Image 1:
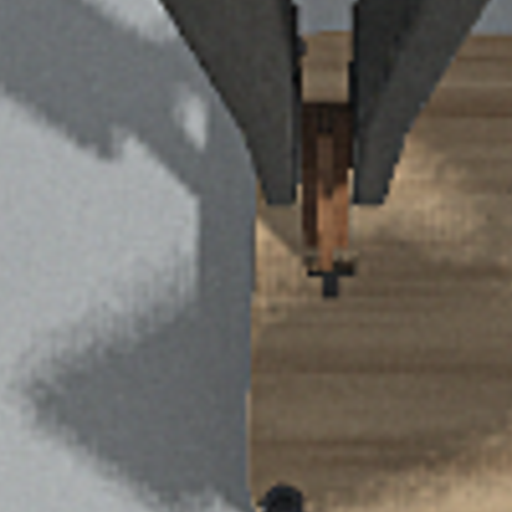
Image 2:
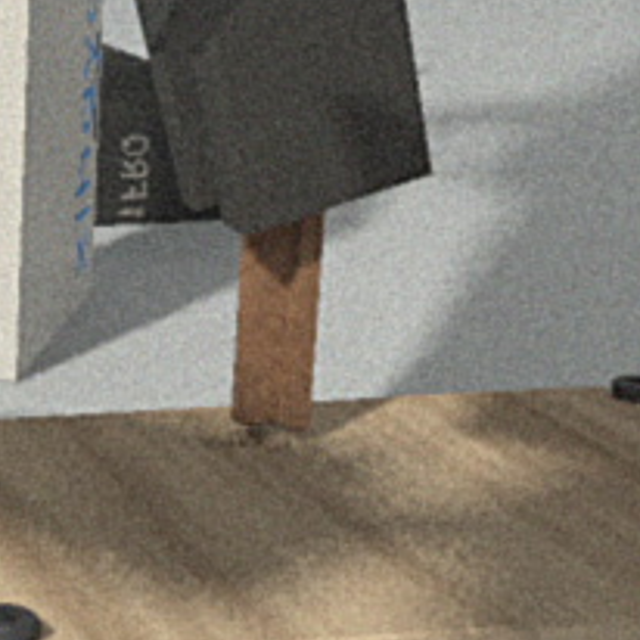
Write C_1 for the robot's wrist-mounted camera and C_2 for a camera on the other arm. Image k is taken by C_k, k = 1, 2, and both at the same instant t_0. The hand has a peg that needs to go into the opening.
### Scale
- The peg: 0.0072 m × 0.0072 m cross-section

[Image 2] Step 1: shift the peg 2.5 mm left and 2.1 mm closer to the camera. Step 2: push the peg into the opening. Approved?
Yes. It's already straight, so go ahead.
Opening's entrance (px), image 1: [331, 277]
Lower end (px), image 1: [325, 256]
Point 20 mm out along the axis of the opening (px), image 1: [331, 202]
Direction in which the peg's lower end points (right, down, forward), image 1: [0.01, 0.50, 0.86]
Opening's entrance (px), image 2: [240, 440]
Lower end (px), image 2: [264, 422]
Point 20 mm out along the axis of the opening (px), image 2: [251, 263]
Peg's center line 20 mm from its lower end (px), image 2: [276, 245]
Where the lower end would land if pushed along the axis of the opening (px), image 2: [264, 436]
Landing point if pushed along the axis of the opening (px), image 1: [325, 261]
